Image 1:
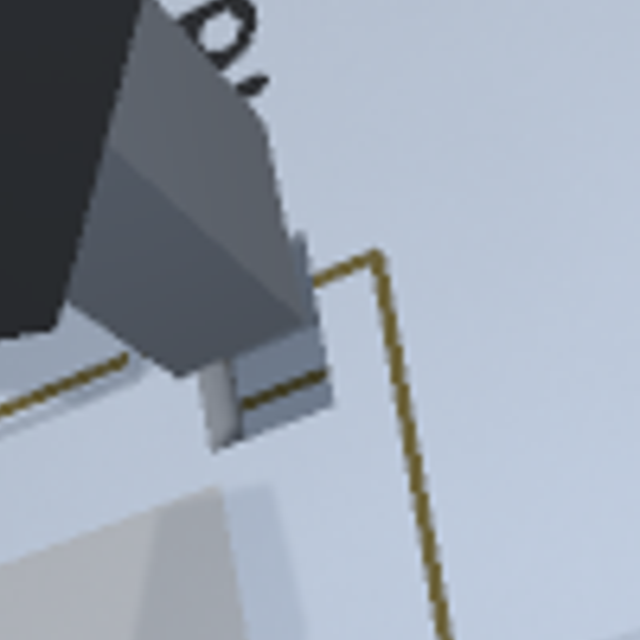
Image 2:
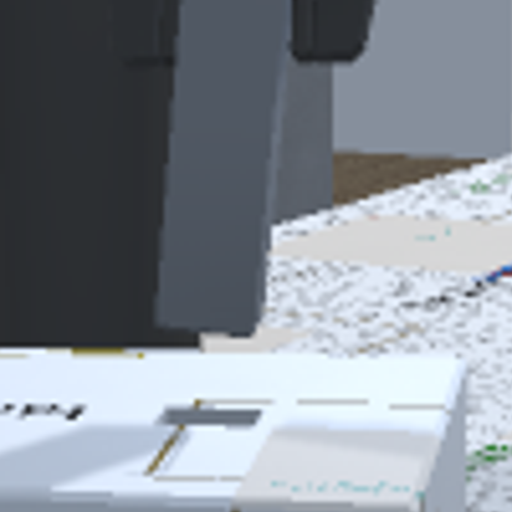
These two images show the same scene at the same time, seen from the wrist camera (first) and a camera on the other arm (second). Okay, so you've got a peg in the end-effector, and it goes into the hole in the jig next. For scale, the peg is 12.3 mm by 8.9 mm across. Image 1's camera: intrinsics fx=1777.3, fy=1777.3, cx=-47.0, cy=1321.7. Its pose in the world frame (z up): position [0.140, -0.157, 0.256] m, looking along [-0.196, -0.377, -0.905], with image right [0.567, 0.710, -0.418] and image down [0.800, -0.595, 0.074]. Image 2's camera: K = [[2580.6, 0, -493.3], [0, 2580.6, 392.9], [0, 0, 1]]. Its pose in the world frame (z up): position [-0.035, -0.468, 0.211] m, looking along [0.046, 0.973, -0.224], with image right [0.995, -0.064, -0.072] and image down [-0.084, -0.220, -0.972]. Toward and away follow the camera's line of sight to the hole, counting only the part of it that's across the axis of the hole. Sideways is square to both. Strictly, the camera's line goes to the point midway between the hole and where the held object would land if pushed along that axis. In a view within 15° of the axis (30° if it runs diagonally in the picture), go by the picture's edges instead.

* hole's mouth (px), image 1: (256, 343)
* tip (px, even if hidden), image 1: (224, 258)
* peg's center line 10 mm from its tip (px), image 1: (166, 205)
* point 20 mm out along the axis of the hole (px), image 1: (171, 205)
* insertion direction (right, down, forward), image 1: [0.42, -0.07, 0.91]
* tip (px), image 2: (209, 324)
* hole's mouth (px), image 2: (209, 416)
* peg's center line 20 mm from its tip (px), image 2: (222, 175)
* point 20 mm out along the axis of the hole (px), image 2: (207, 265)
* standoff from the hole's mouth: 12.0 mm
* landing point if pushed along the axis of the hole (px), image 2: (210, 414)
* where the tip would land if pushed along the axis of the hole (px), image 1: (271, 336)
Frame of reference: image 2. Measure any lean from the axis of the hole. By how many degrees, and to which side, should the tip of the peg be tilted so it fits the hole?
5° to the right
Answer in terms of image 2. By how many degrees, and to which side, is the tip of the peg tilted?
5° to the left
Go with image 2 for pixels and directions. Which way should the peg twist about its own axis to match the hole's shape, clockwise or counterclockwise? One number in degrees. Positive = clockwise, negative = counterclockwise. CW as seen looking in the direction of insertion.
0
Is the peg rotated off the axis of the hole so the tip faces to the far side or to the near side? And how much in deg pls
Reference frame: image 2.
7° to the far side
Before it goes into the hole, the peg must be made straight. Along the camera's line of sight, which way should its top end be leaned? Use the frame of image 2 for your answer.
Away from the camera
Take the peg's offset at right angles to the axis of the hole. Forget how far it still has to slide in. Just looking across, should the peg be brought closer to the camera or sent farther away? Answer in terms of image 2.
closer
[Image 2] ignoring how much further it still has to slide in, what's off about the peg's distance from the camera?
it's too far
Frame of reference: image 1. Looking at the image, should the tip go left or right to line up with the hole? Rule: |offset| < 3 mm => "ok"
ok
